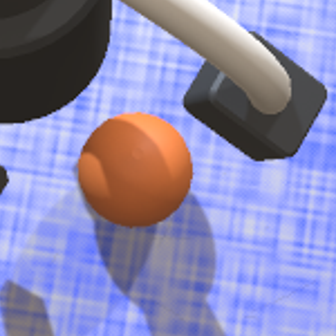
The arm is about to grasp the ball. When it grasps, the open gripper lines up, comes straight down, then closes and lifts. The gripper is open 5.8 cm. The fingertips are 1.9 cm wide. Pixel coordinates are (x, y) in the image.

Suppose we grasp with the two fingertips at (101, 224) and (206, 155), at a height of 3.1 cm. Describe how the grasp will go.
It's held firmly, and lifts cleanly.
